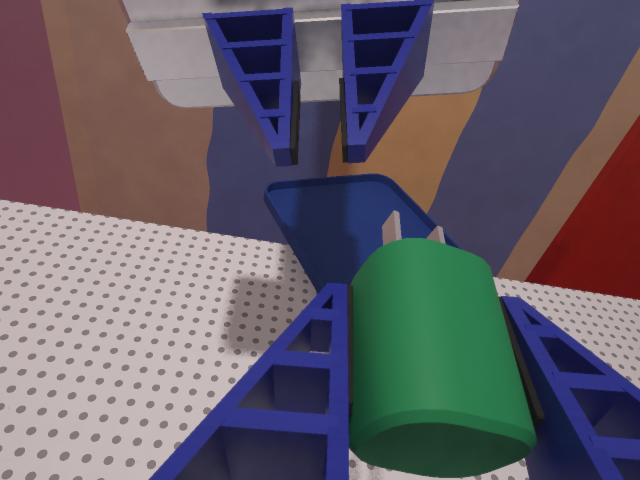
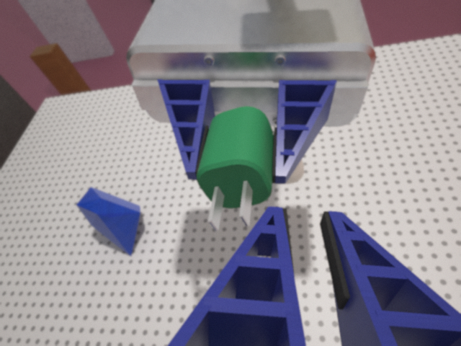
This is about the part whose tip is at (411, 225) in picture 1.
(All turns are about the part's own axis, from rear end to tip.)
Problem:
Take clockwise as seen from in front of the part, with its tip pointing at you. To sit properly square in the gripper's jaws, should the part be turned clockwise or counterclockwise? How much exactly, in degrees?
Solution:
clockwise, 19°
